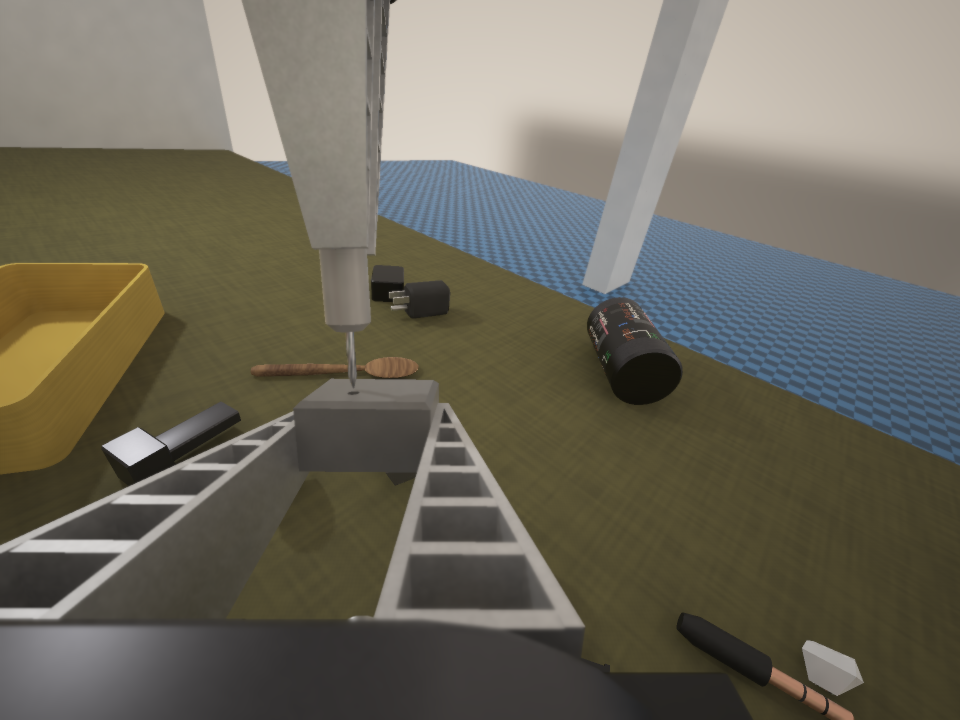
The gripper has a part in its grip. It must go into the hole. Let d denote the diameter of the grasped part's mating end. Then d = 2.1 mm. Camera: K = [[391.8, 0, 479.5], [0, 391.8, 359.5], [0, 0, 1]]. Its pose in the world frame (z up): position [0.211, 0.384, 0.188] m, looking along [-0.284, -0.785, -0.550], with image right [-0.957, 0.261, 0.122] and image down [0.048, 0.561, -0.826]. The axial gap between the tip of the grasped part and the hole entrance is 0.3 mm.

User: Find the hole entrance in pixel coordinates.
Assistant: (353, 393)
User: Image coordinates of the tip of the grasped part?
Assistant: (353, 388)
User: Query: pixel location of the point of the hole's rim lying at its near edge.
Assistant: (353, 394)
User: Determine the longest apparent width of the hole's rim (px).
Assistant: 12 px
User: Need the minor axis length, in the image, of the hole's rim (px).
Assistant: 3 px
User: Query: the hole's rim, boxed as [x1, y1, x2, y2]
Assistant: [347, 391, 359, 394]
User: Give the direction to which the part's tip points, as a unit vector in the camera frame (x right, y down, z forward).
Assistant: [0.00, 0.98, 0.21]
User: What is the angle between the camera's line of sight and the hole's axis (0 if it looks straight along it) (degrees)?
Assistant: 73 degrees
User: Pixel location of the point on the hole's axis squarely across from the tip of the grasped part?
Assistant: (353, 391)
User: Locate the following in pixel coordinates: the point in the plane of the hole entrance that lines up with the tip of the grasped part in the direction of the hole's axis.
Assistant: (353, 389)
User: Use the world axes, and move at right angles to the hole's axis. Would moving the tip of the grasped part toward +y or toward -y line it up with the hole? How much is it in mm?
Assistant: +y, 2.9 mm
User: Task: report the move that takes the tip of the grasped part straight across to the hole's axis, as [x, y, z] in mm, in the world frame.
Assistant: [0.0, 2.9, 1.2]
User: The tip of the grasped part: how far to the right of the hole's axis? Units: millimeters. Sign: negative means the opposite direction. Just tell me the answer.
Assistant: 0.1
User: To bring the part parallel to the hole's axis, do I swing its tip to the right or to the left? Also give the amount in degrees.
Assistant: left, 1 degree
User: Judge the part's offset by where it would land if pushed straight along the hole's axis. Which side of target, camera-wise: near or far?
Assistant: Far.
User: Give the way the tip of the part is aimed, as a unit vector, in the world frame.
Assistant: [-0.02, 0.38, -0.92]
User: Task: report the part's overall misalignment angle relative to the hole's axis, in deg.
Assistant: 1 degree
